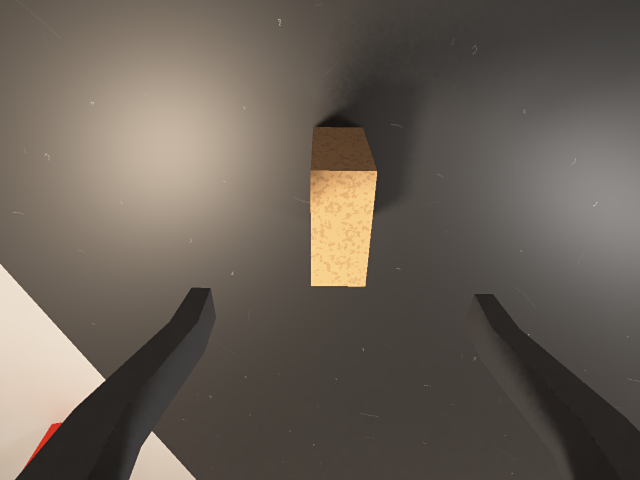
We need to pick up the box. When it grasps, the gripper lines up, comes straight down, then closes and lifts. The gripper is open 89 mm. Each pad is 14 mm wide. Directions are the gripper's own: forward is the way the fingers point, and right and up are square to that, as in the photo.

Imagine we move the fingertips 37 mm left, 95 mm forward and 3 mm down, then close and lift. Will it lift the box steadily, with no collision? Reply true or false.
false

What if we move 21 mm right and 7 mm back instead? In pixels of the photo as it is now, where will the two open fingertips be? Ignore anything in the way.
(272, 320) and (538, 325)

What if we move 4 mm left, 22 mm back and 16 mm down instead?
(189, 388) and (465, 393)

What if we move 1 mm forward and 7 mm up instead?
(211, 287) and (473, 292)
